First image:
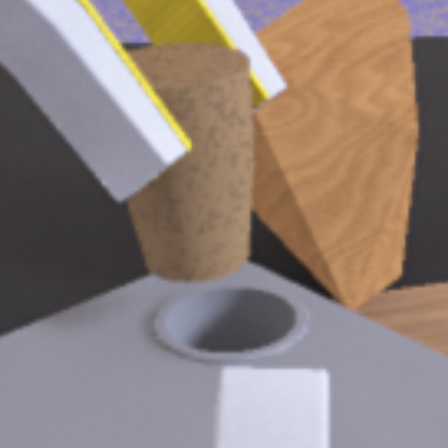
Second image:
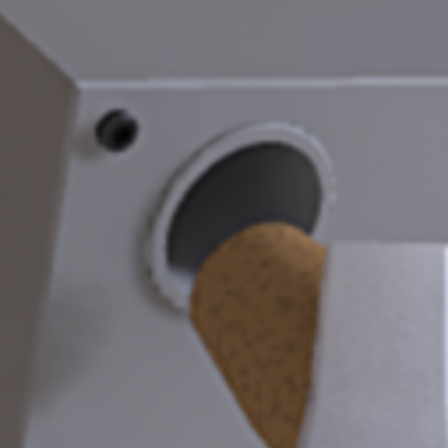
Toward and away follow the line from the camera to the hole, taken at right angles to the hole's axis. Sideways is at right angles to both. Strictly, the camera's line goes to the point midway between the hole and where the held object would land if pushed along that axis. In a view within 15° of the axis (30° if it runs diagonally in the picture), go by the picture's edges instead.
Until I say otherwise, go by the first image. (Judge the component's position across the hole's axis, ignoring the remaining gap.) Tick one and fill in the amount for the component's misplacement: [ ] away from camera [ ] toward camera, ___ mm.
Away from camera, 3.2 mm

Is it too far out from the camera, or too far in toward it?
Too far out from the camera, 3.2 mm.

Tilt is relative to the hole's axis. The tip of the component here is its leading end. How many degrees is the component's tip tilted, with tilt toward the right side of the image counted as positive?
2°

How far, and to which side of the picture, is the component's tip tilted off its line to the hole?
2° to the right

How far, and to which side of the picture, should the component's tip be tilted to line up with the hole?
2° to the left

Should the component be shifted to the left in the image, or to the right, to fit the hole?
It should be shifted to the right.

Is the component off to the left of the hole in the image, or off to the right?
It's off to the left.
